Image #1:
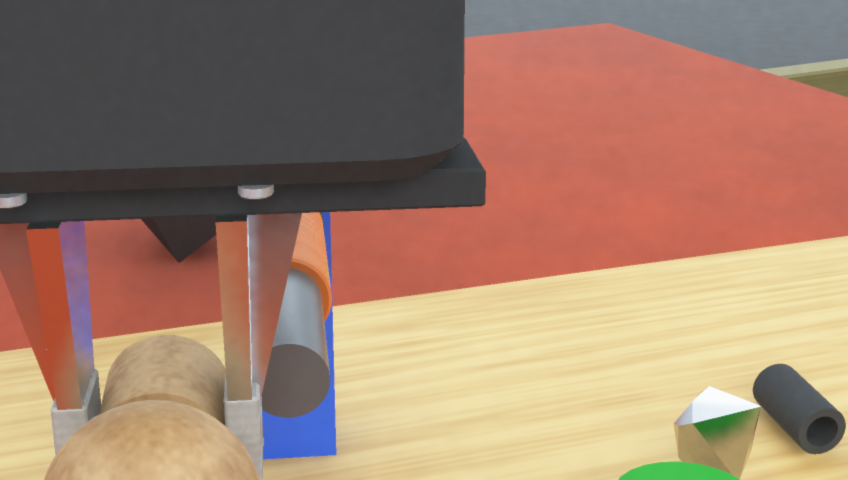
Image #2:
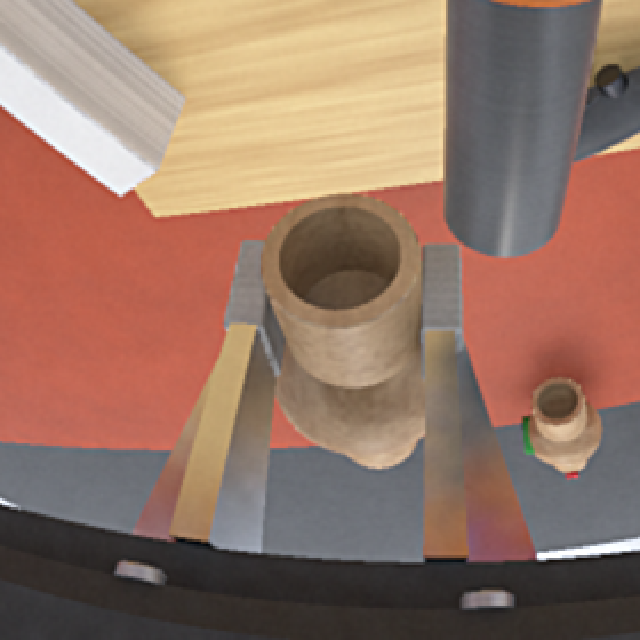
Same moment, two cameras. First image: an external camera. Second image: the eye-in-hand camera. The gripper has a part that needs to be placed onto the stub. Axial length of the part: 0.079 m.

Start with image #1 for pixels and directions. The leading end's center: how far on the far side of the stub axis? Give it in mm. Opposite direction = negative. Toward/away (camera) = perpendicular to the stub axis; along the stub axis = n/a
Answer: -1
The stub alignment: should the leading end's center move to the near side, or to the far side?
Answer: Far side
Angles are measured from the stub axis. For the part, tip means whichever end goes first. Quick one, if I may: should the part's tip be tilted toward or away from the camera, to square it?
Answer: Away
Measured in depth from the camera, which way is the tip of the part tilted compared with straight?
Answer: Toward the camera
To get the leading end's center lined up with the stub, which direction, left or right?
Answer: Right
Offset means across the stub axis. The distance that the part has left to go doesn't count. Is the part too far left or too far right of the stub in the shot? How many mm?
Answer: Left, 21 mm
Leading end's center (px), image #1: [168, 387]
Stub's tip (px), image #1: [288, 381]
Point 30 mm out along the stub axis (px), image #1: [292, 469]
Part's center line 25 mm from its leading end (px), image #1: [157, 470]
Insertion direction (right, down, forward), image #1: [-0.12, -0.35, 0.93]
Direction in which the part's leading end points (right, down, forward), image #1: [-0.12, -0.40, 0.91]
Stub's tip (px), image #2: [502, 209]
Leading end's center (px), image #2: [339, 255]
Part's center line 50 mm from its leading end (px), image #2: [370, 395]
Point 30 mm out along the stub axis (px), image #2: [487, 328]
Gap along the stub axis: 6 mm
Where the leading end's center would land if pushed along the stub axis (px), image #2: [334, 227]
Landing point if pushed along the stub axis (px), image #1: [170, 372]
